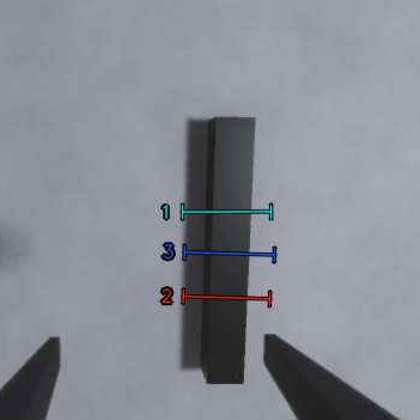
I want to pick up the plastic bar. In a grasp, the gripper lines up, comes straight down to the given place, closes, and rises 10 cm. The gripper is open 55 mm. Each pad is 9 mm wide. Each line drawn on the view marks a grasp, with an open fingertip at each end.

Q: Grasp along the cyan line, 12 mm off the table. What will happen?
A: It's held firmly, and lifts cleanly.
